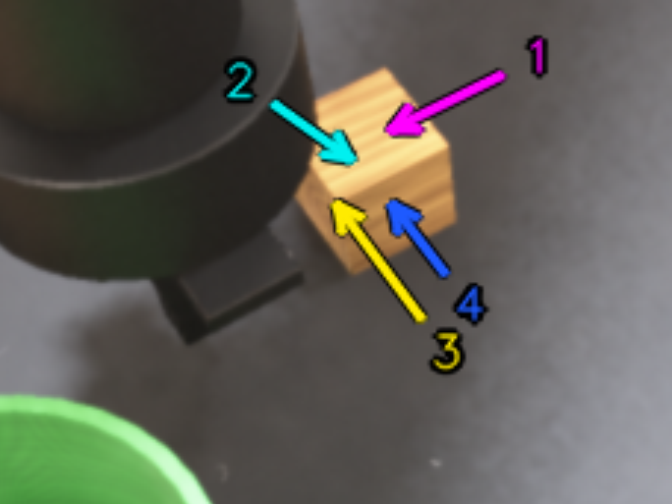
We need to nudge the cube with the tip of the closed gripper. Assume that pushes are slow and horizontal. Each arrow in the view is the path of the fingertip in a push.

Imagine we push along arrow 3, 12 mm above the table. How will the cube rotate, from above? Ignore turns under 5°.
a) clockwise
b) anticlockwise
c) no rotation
a
